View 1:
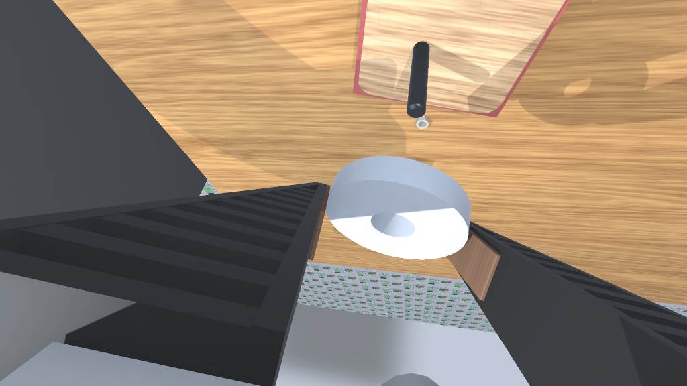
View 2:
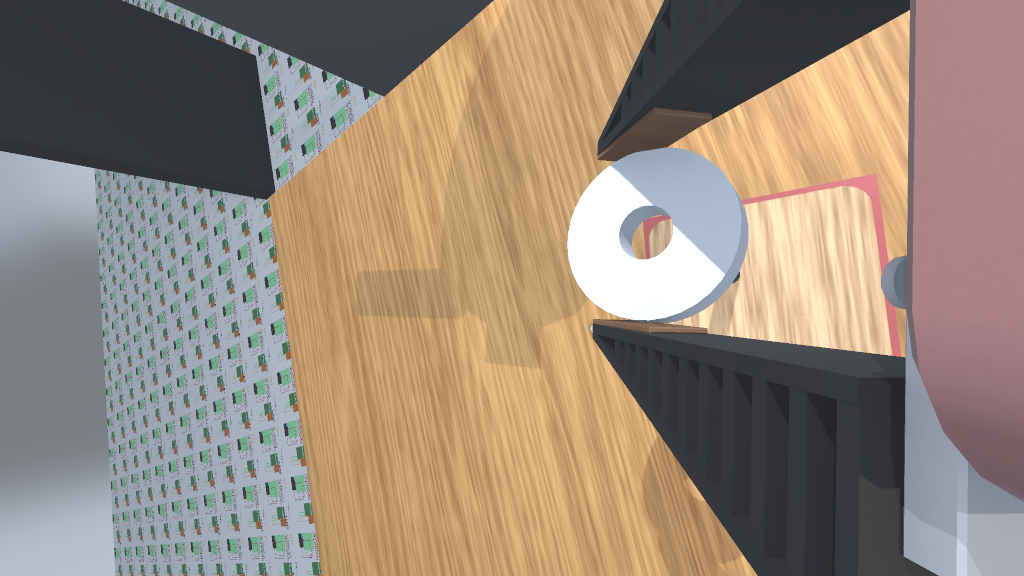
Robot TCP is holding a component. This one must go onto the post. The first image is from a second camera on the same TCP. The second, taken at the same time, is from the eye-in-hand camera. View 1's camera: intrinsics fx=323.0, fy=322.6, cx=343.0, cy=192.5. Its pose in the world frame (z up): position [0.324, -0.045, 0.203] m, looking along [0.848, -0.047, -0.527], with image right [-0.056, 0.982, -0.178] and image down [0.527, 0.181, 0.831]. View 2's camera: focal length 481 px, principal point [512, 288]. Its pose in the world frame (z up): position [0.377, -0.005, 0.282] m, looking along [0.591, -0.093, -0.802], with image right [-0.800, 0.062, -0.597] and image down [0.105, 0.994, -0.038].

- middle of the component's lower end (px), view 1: [398, 202]
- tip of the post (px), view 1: [415, 113]
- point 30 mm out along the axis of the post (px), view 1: [411, 164]
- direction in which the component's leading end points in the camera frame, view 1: [0.29, -0.79, 0.54]
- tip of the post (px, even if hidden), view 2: [700, 266]
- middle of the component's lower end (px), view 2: [657, 240]
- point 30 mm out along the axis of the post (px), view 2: [675, 260]
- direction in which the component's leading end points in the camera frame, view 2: [0.58, 0.16, 0.80]
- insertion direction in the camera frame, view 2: [0.60, 0.04, 0.80]
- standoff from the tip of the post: 5.00 cm
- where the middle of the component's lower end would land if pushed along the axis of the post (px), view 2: [703, 255]
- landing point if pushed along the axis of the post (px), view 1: [408, 109]

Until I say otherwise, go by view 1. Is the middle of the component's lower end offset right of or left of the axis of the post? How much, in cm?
0.37 cm left

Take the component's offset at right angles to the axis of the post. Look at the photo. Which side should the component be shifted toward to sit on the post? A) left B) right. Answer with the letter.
B

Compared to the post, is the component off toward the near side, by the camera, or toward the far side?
Toward the near side, 2.1 mm.

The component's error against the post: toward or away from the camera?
Toward

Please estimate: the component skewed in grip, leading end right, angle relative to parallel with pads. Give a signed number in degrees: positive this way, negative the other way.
7

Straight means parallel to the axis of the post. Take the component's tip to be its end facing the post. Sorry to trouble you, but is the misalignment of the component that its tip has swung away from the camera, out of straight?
Yes

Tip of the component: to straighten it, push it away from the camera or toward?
Toward

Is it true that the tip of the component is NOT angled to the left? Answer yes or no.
yes

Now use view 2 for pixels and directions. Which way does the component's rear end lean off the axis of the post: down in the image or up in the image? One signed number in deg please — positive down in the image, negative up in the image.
-7

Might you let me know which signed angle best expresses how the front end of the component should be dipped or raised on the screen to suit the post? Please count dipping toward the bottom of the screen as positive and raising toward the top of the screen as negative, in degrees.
-7°
